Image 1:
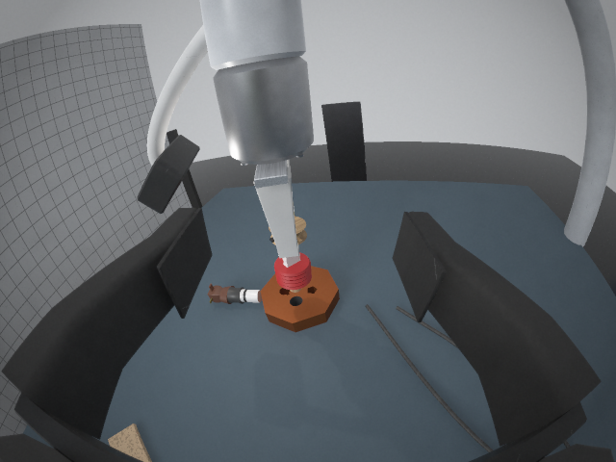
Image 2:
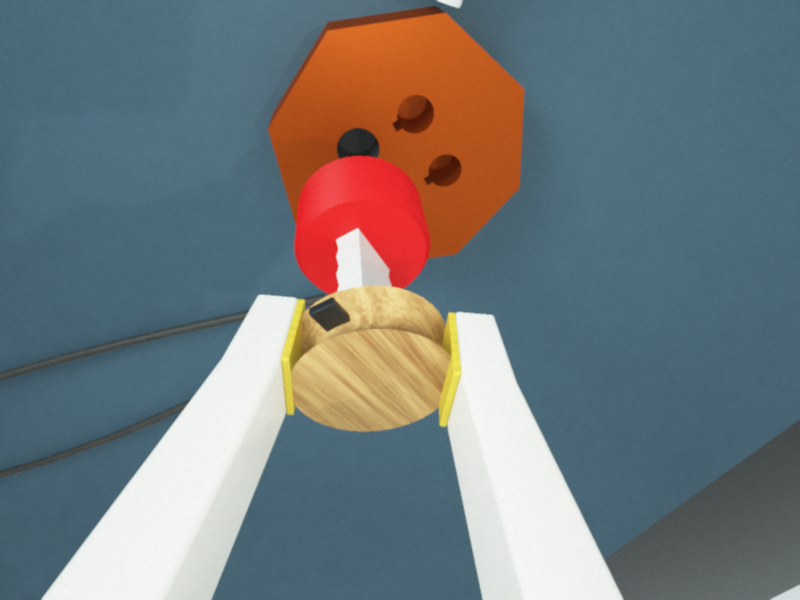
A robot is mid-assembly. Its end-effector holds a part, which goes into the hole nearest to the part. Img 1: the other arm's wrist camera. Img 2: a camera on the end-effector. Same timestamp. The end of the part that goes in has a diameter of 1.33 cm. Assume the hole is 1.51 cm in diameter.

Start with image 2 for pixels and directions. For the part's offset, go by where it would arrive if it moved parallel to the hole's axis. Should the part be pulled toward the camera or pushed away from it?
pulled
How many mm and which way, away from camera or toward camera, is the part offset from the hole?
3.4 mm away from the camera.
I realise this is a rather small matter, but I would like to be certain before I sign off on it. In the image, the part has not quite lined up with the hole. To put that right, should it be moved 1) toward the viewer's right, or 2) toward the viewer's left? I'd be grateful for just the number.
1
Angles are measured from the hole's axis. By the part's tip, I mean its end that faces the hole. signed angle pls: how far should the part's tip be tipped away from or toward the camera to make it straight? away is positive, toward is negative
+5°
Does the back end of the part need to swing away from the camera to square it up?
No
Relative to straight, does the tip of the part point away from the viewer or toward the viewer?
toward
